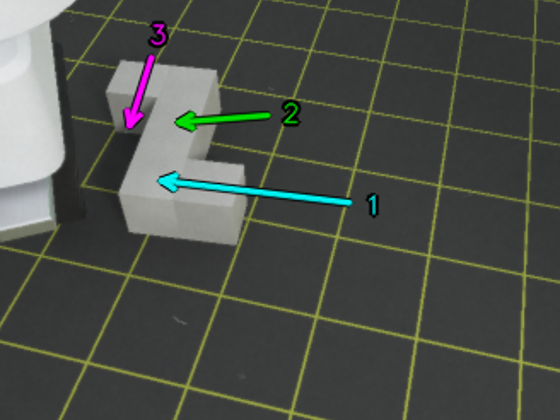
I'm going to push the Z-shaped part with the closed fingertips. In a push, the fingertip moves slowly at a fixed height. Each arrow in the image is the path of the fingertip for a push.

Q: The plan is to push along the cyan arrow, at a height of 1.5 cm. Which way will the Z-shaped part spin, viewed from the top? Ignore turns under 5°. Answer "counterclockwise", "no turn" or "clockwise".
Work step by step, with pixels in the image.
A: The push goes from [349, 202] to [161, 180].
In the image, it goes mostly left.
The center of mass is at [175, 147]. Projected to the push's height, it's at [174, 143].
The push's line passes below the center of mass.
Pushing left, below the center of mass, turns it clockwise.
Answer: clockwise
